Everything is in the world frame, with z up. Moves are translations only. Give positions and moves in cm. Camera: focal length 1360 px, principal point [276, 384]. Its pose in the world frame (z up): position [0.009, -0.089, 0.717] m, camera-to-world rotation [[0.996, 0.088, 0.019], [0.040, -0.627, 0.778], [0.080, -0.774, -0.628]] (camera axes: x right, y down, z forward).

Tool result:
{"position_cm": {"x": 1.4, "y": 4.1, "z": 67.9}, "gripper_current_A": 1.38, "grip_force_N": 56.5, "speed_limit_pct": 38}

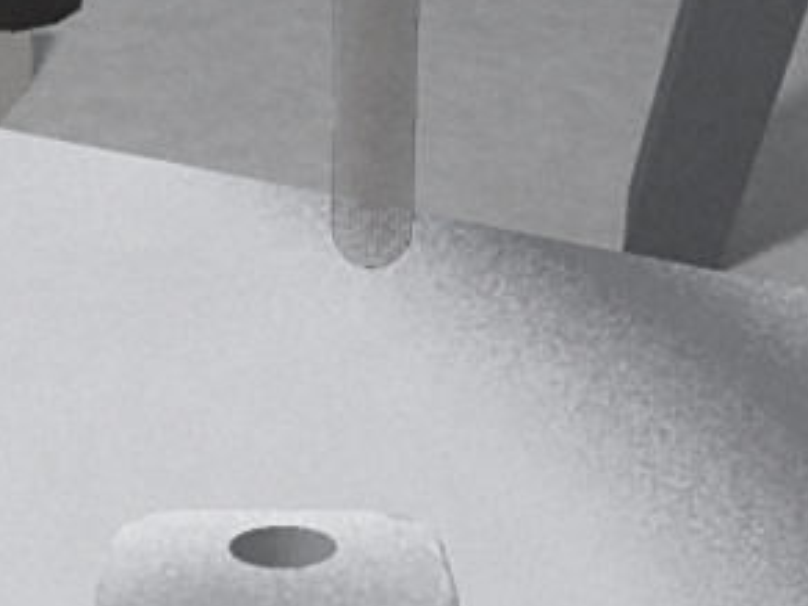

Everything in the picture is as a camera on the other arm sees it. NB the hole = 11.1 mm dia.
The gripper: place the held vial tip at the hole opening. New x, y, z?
{"x": 0.8, "y": 2.2, "z": 65.7}
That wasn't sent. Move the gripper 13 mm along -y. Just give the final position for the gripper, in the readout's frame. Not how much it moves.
{"x": 1.4, "y": 2.8, "z": 67.9}
